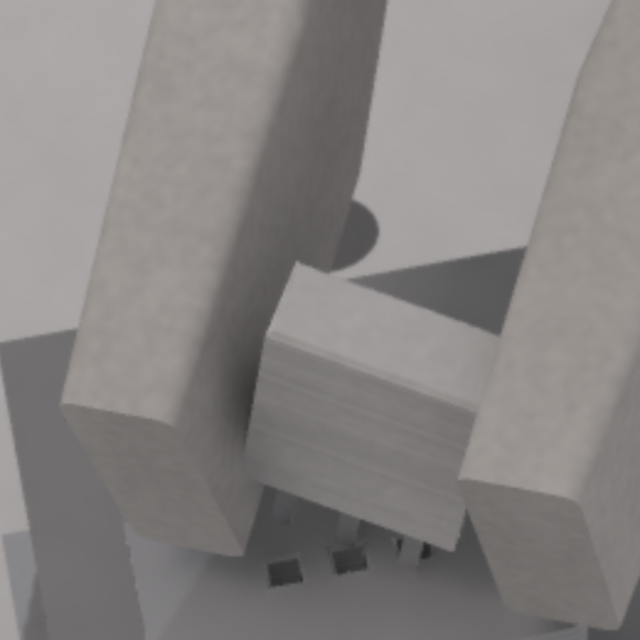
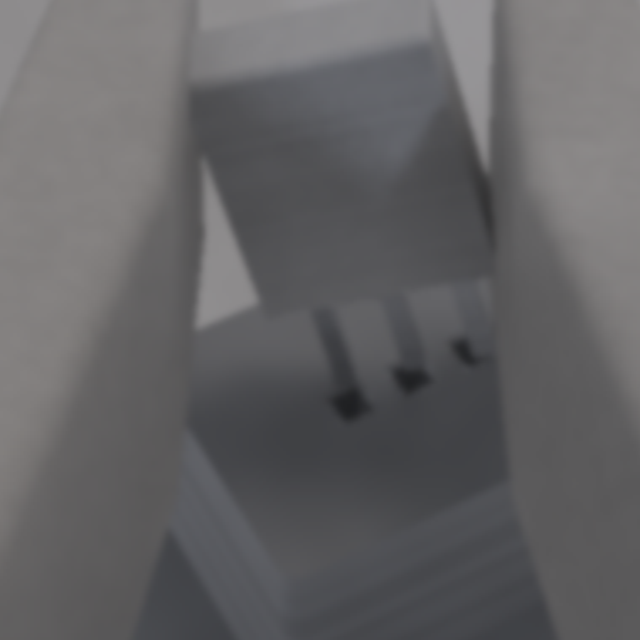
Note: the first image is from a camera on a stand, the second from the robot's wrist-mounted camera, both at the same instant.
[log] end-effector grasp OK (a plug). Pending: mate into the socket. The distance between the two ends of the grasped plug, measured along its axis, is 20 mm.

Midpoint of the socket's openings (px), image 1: (349, 557)
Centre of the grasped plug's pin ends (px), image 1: (346, 537)
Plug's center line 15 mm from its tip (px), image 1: (380, 393)
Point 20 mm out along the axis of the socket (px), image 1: (316, 278)
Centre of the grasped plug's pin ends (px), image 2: (415, 362)
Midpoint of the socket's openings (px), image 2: (412, 374)
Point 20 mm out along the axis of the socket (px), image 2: (421, 101)
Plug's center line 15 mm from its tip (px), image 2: (335, 127)
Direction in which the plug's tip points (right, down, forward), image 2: [0.26, 0.77, 0.59]
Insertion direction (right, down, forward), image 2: [-0.01, 0.66, 0.75]
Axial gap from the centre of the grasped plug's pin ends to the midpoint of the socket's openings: 1.3 mm
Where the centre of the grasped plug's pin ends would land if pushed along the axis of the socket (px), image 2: (415, 378)
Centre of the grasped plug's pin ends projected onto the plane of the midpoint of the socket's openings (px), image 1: (348, 554)
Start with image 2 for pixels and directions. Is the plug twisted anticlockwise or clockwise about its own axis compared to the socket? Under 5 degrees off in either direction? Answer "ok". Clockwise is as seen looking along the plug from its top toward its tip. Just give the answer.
Clockwise
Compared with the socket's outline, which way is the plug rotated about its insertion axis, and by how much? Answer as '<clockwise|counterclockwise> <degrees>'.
clockwise 29
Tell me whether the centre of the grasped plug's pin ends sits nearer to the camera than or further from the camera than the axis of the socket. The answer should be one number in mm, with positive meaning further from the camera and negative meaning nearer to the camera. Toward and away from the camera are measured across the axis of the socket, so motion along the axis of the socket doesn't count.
-0.2
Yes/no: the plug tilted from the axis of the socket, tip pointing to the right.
Yes
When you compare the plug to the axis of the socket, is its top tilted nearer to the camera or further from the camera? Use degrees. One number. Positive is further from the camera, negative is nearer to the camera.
10
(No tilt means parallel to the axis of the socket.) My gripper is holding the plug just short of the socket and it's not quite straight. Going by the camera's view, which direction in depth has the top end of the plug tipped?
Away from the camera
